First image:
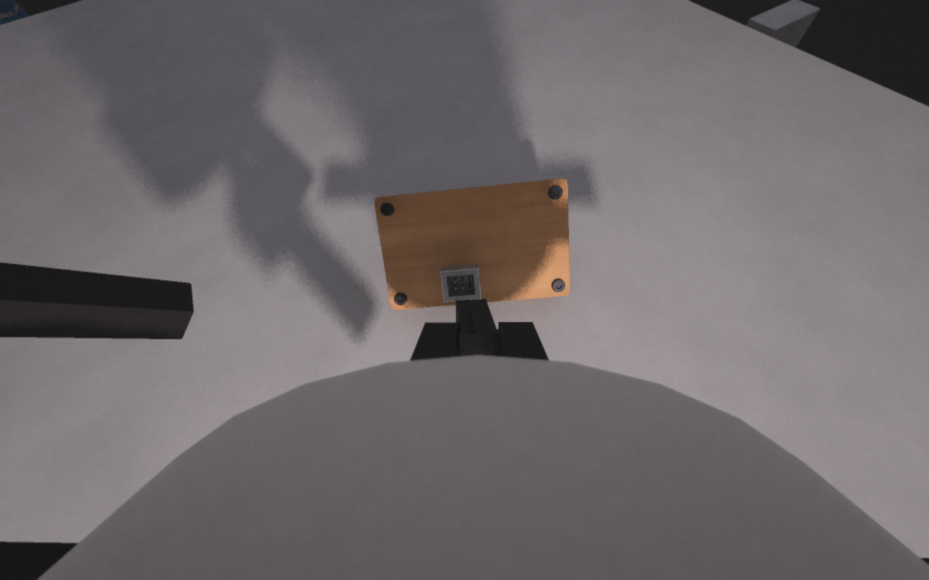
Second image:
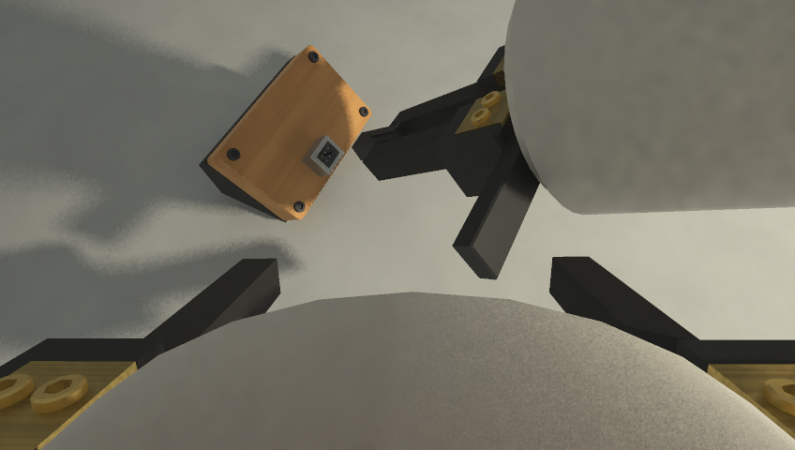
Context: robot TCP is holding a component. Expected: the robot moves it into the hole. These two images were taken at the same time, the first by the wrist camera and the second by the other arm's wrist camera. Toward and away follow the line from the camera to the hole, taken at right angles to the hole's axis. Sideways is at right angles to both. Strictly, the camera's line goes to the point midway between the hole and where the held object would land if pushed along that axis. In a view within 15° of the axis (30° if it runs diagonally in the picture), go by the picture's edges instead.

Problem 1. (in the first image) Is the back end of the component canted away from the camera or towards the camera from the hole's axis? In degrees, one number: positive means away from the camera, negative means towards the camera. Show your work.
Leading end at (470, 309)
20 mm back along its center line: (478, 338)
If it were straight, that would be at (469, 329)
The difference has a component of 8.4 px away from the camera
At about 2.97 px/mm, that's 8.4 / 2.97 = 2.8 mm
Its back end leans asin(2.8 / 20) = 8° that way, so its leading end points towards the camera
Answer: 8
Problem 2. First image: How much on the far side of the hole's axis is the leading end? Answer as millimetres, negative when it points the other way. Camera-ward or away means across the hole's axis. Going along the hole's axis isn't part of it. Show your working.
The first image: leading end at (470, 309), hole at (460, 285)
The second image: leading end at (360, 146), hole at (328, 154)
Let g be the gap along the axis, d the offset away from the first image's camera, and s the offset to the right in the first image
s ≈ 4.8 mm
In the first image it looks 8.1 mm out along the axis: 0.25 g + 0.97 d - 0.06 s = 8.1
In the second image it looks 16.2 mm out along the axis: 0.52 g + 0.3 d + 0.8 s = 16.2
Solving: g = 22.1 mm, d = 3.0 mm
Answer: 3.0
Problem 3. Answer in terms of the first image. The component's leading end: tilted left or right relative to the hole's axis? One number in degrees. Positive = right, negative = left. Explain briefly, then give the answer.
Leading end at (470, 309)
20 mm back along its center line: (478, 338)
If it were straight, that would be at (469, 329)
The difference has a component of 9.6 px right
At about 3.18 px/mm, that's 9.6 / 3.18 = 3.0 mm
Its back end leans asin(3.0 / 20) = 9° that way, so its leading end points left
Answer: -9
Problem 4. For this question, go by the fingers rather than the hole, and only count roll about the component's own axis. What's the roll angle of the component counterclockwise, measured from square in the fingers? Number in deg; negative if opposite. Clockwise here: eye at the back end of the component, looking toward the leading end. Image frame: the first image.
-1
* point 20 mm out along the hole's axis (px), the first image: (458, 298)
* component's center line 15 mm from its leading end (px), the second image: (384, 142)
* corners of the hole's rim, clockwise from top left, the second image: (327, 140), (339, 152), (328, 168), (316, 156)
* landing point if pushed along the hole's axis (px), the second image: (337, 153)
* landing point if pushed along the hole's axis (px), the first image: (471, 293)
